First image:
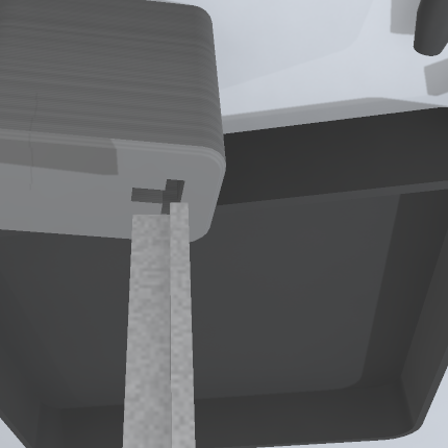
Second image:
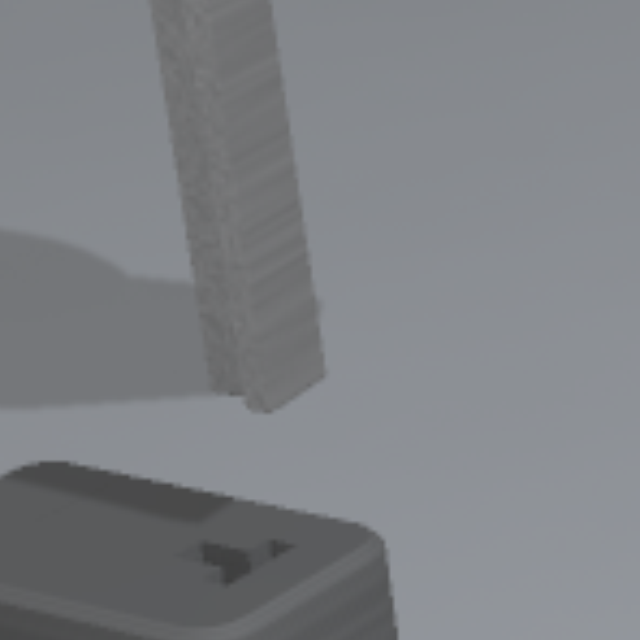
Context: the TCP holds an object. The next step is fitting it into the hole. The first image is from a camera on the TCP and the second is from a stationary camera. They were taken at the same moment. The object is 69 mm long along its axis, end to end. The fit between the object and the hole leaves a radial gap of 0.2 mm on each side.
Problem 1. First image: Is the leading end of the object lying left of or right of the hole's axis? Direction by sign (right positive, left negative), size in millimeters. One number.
1

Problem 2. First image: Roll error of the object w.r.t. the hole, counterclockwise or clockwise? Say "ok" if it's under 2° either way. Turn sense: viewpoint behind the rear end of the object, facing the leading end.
counterclockwise

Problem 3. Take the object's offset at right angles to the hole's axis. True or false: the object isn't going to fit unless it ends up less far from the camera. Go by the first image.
False
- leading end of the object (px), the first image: (160, 219)
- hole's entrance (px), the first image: (156, 196)
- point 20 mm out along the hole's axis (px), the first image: (156, 296)
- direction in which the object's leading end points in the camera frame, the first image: [0.01, -0.80, 0.61]
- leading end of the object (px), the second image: (260, 392)
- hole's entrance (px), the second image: (224, 556)
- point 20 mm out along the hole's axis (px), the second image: (188, 321)
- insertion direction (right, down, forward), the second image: [0.10, 0.95, 0.29]
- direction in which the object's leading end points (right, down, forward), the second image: [0.11, 0.95, 0.29]
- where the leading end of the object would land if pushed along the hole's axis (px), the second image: (279, 522)
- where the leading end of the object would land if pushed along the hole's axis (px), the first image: (159, 164)

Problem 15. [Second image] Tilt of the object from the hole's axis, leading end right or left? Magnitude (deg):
0°
